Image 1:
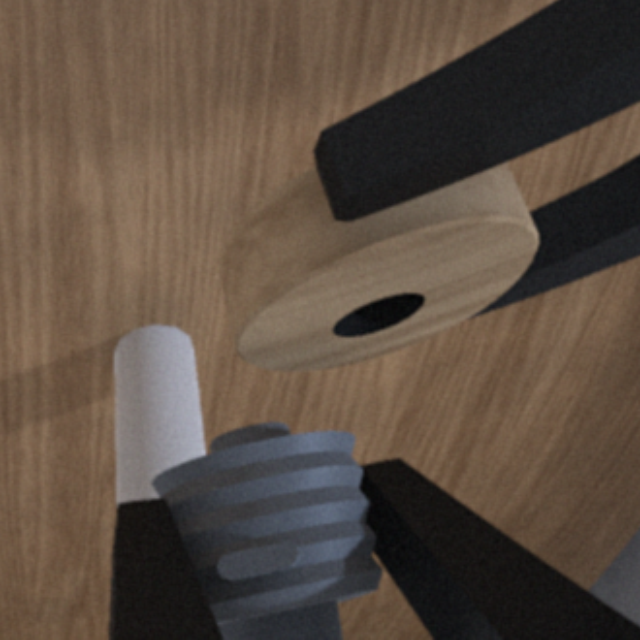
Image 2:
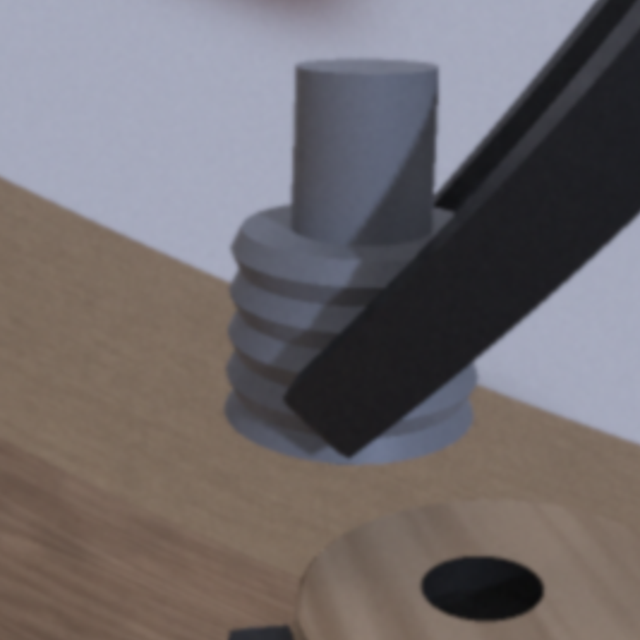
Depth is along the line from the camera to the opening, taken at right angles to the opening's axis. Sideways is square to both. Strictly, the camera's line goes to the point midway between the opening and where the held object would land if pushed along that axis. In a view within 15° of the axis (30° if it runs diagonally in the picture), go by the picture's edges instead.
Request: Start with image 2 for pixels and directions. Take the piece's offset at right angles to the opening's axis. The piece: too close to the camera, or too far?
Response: Too far
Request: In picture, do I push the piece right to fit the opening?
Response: Yes
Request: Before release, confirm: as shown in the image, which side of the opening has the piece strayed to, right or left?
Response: Left
